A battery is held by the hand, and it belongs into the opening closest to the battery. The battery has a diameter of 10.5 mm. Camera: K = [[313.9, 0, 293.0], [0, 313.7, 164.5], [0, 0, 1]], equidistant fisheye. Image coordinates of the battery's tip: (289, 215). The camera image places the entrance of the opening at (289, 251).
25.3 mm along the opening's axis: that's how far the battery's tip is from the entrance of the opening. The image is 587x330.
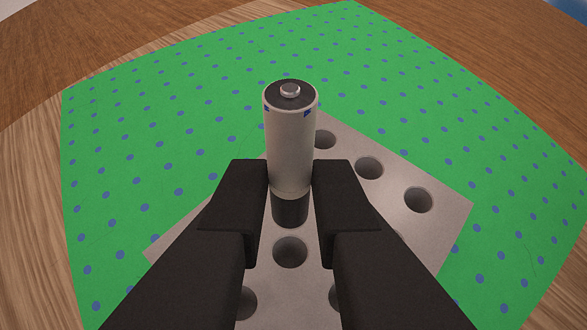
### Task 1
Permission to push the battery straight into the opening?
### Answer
Yes. It's lined up and straight, so guide it straight in.
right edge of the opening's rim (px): (307, 251)
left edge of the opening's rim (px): (271, 251)
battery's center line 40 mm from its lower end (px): (290, 109)
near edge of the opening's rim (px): (289, 268)
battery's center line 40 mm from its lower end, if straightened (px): (289, 109)
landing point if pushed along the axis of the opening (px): (290, 250)
